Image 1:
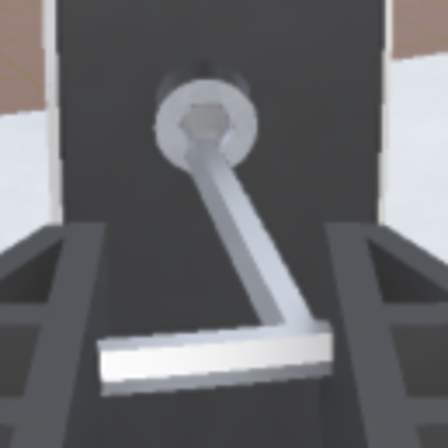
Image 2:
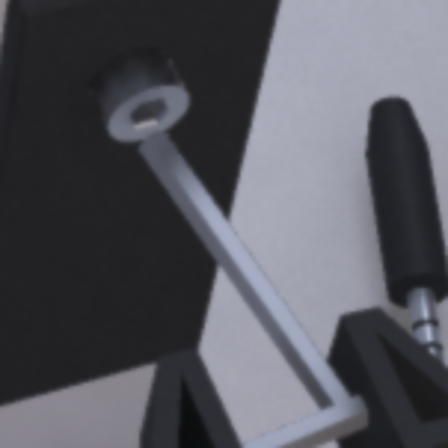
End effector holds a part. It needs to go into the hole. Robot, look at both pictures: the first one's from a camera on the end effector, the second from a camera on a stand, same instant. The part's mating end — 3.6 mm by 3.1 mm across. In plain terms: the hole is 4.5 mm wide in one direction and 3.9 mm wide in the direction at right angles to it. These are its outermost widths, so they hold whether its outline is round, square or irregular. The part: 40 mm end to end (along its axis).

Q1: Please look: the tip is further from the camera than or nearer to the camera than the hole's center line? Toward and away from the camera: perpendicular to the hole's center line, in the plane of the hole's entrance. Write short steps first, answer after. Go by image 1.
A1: Image 1: tip at (203, 155), hole at (206, 127)
Image 2: tip at (152, 141), hole at (148, 113)
Let g be the gap along the axis, d the offset away from image 1's camera, and s the offset to the right in image 1
s ≈ -0.5 mm
In image 1 it looks 2.4 mm out along the axis: 0.37 g + 0.93 d = 2.4
In image 2 it looks 2.7 mm out along the axis: 0.86 g + 0.49 d + 0.13 s = 2.7
Solving: g = 2.3 mm, d = 1.7 mm
Final answer: Further

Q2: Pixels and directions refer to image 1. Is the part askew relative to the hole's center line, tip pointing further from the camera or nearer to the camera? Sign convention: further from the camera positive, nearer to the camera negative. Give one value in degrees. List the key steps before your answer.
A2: Tip at (203, 155)
30 mm back along its center line: (277, 298)
If it were straight, that would be at (222, 318)
The difference has a component of 10.8 px nearer to the camera
At about 12.44 px/mm, that's 10.8 / 12.44 = 0.9 mm
Its rear end leans asin(0.9 / 30) = 2° that way, so its tip points further from the camera
Final answer: 2

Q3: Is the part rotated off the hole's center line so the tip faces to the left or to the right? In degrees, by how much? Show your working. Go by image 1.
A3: Tip at (203, 155)
30 mm back along its center line: (277, 298)
If it were straight, that would be at (222, 318)
The difference has a component of 56.2 px to the right
At about 14.36 px/mm, that's 56.2 / 14.36 = 3.9 mm
Its rear end leans asin(3.9 / 30) = 7° that way, so its tip points to the left
Final answer: 7° left

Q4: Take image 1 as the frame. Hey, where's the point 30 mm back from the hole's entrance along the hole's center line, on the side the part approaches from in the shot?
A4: (225, 282)

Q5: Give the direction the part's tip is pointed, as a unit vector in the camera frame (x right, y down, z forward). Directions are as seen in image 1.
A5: [-0.18, -0.15, 0.97]

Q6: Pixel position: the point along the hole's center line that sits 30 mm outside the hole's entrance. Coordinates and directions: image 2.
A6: (263, 346)

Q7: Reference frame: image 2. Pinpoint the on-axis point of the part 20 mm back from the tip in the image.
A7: (251, 282)

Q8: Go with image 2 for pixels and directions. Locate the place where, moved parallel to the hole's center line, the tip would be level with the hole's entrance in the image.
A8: (143, 124)

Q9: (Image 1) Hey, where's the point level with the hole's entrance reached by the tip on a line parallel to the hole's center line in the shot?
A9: (202, 145)
